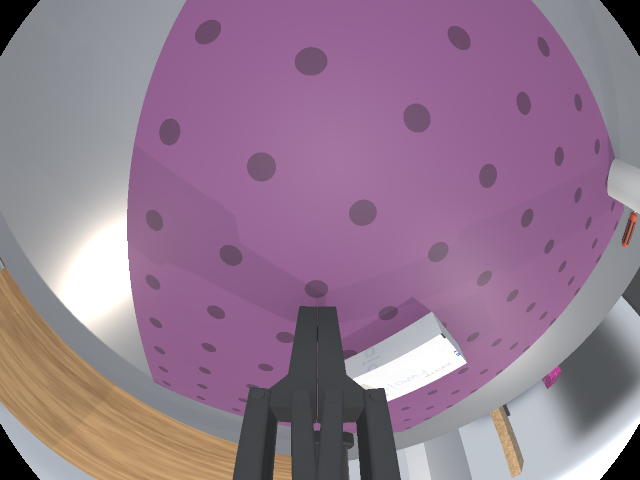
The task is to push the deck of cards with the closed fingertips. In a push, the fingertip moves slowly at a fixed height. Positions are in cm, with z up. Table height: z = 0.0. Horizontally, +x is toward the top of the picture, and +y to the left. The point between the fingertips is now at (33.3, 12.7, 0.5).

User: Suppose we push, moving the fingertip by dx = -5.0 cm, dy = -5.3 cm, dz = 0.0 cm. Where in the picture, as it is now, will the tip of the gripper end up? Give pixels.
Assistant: (394, 363)

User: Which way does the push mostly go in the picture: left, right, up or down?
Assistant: right

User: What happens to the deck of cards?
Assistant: It slides along with almost no turn.

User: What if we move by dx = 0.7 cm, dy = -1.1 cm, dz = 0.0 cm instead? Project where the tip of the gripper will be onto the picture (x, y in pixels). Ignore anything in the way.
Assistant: (339, 310)
